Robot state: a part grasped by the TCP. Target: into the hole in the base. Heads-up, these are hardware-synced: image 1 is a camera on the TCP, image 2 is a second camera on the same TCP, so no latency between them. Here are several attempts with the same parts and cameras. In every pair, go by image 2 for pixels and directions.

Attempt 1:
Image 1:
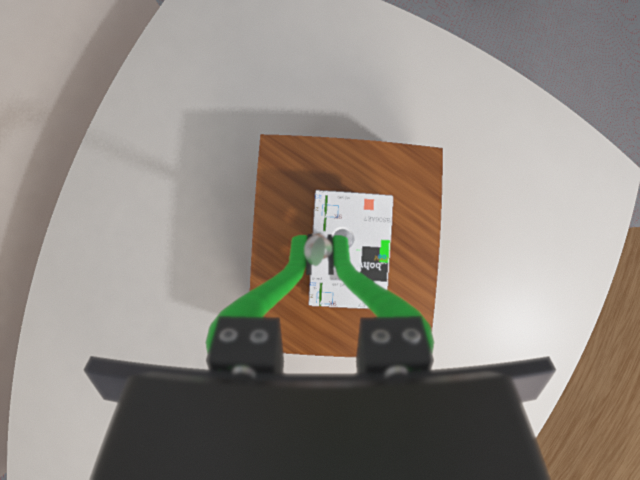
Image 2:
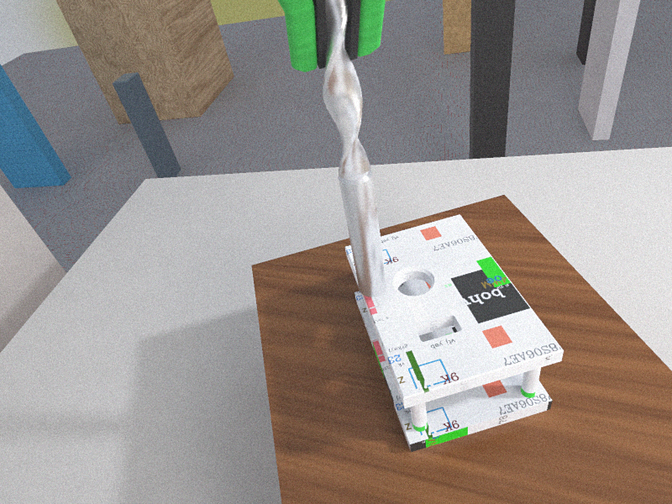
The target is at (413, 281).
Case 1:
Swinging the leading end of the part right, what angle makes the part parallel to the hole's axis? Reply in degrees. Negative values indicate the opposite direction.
1
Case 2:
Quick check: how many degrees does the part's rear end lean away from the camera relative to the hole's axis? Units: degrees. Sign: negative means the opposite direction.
-2
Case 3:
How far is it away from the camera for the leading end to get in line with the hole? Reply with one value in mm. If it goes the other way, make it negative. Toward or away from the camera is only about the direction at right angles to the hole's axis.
4.3

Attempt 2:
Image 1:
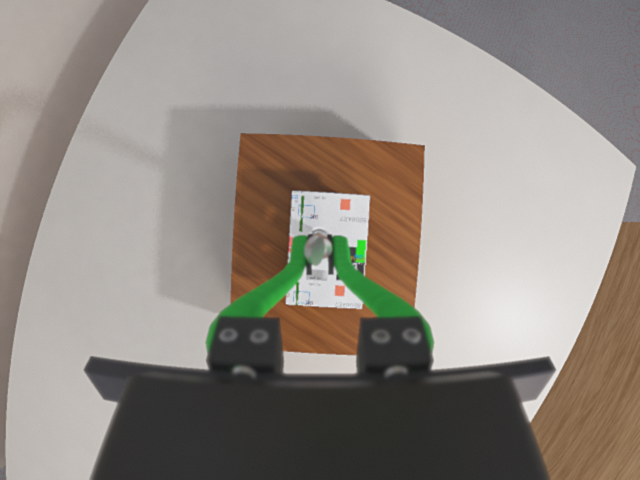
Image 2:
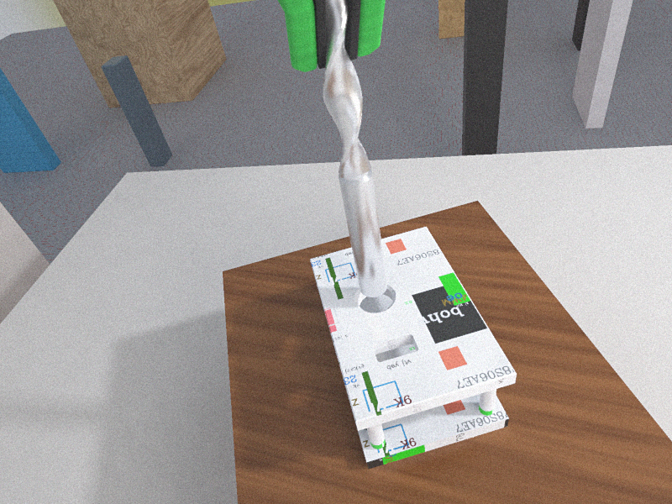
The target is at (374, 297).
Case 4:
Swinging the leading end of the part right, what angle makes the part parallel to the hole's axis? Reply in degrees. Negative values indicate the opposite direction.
0
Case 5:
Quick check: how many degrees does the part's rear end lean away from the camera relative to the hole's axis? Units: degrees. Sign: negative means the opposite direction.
0
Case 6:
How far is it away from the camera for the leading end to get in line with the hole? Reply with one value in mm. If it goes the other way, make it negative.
0.0
